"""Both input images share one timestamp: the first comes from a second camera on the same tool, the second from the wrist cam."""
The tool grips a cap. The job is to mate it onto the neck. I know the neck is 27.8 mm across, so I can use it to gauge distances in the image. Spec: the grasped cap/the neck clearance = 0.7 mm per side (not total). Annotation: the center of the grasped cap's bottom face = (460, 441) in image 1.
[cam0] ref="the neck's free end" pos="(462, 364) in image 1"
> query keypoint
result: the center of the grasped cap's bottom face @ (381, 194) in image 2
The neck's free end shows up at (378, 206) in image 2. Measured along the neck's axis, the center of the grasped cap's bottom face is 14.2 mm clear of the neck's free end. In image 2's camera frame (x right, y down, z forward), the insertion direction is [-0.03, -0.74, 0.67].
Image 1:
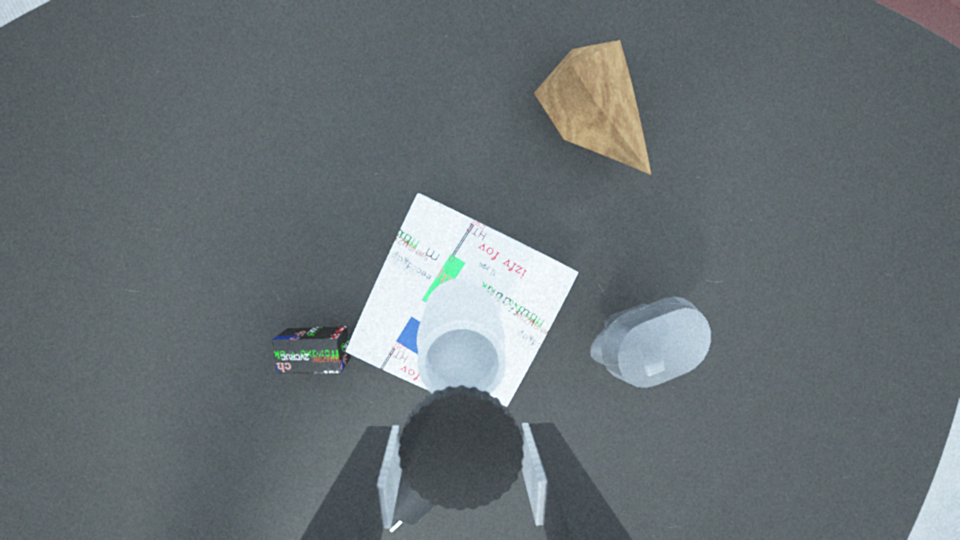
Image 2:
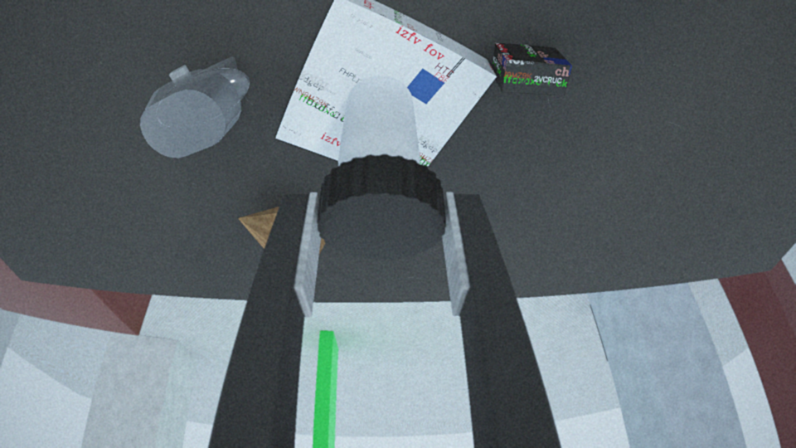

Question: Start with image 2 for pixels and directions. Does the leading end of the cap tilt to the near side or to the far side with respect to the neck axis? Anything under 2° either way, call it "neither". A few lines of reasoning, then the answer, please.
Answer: Leading end at (381, 194)
10 mm back along its center line: (381, 225)
If it were straight, that would be at (381, 221)
The difference has a component of 4.6 px to the far side
At about 2.55 px/mm, that's 4.6 / 2.55 = 1.8 mm
Its rear end leans asin(1.8 / 10) = 10° that way, so its leading end points to the near side
So: Near side
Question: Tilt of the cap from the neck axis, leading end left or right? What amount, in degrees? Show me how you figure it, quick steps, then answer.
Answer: Leading end at (381, 194)
10 mm back along its center line: (381, 225)
If it were straight, that would be at (381, 221)
The difference has a component of 0.4 px left
At about 3.8 px/mm, that's 0.4 / 3.8 = 0.1 mm
Its rear end leans asin(0.1 / 10) = 1° that way, so its leading end points right
So: 1° right
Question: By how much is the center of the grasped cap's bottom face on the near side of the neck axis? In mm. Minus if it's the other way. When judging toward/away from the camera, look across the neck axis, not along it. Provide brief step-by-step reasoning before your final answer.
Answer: Image 2: leading end at (381, 194), neck at (378, 206)
Image 1: leading end at (460, 441), neck at (462, 364)
Let g be the gap along the axis, d the offset away from image 2's camera, and s the offset to the right in image 2
s ≈ 0.9 mm
In image 2 it looks -3.4 mm out along the axis: 0.71 g + 0.7 d = -3.4
In image 1 it looks 22.8 mm out along the axis: 0.34 g - 0.94 d - 0.02 s = 22.8
Solving: g = 14.1 mm, d = -19.2 mm
So: 19.2
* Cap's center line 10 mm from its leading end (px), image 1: (461, 452)
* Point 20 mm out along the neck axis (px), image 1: (463, 389)
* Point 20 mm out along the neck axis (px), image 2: (378, 253)
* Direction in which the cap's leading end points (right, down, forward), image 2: [-0.01, -0.85, 0.52]
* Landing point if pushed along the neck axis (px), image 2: (381, 162)
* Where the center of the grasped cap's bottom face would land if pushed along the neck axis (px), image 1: (460, 419)
